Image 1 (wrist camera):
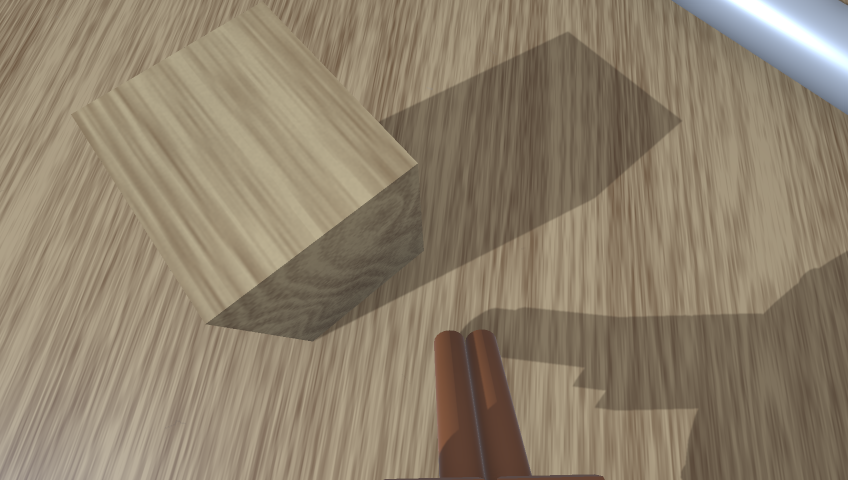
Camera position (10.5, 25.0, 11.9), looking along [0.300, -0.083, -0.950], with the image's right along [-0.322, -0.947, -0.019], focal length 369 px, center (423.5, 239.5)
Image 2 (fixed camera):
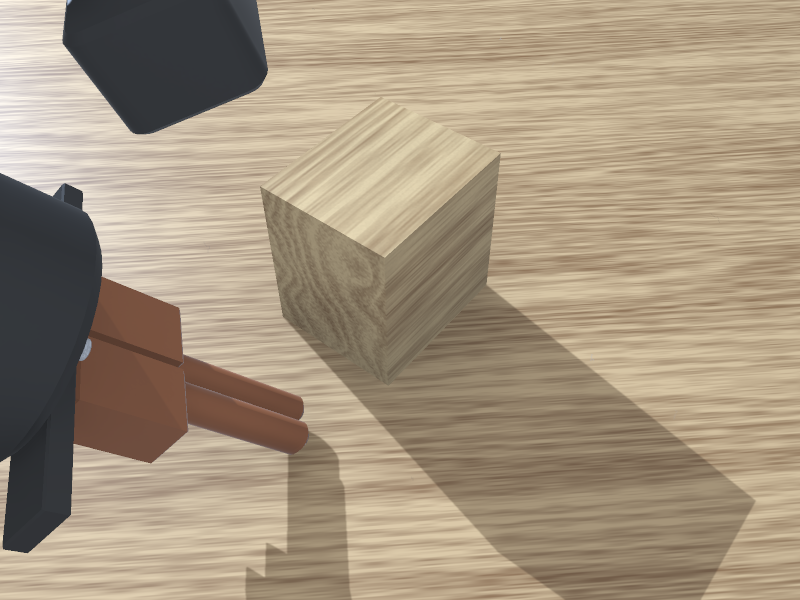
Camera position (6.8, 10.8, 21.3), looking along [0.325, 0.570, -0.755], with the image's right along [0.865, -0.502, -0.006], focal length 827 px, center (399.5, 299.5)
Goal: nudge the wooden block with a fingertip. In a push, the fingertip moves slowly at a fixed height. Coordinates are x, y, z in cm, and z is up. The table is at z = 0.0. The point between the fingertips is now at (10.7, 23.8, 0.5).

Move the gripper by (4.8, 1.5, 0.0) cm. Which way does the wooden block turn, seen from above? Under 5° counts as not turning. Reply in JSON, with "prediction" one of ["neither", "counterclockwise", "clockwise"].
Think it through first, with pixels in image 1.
The push goes from (464, 339) to (372, 214).
In image 1, it goes mostly up.
The center of mass is at (291, 199). Projected to the push's height, it's at (318, 230).
The push's line passes right of the center of mass.
Pushing up, right of the center of mass, turns it counterclockwise.
Answer: {"prediction": "counterclockwise"}

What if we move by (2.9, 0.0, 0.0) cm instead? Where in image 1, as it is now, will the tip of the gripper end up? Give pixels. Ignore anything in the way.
(432, 251)

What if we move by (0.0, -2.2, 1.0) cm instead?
(541, 311)

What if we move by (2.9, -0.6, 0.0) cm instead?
(451, 244)

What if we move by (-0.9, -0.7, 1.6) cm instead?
(507, 362)
